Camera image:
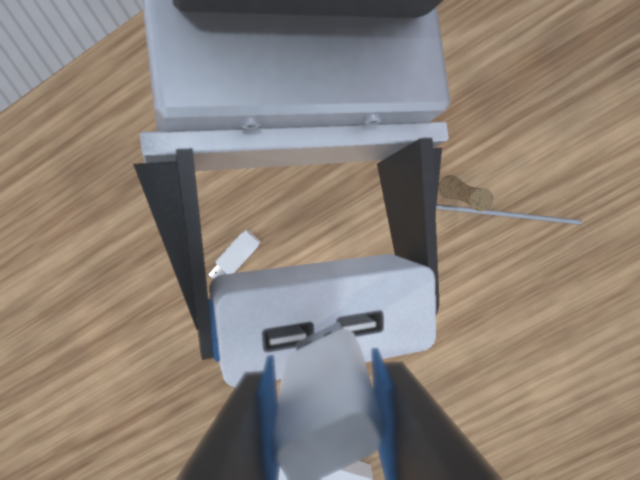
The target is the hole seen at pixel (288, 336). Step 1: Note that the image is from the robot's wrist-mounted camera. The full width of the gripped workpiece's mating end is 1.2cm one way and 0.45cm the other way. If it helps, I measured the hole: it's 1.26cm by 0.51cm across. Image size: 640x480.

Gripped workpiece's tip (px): (321, 339)
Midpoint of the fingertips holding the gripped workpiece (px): (325, 399)
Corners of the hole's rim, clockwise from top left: (264, 331), (311, 323), (312, 342), (265, 350)
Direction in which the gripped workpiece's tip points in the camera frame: [-0.02, -0.12, 0.99]
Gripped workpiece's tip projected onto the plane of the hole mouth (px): (314, 332)
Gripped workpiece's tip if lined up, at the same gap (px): (294, 344)
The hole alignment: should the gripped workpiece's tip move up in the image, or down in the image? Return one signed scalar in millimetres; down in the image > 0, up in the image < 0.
+0.6
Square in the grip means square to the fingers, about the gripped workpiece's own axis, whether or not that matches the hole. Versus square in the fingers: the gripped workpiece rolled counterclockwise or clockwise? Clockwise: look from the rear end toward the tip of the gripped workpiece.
Counterclockwise
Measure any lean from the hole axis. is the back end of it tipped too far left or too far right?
left
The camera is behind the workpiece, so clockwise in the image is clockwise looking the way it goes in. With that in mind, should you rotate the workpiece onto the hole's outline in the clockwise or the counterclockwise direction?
Rotate it in the clockwise direction.
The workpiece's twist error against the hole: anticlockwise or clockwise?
The twist error is anticlockwise.
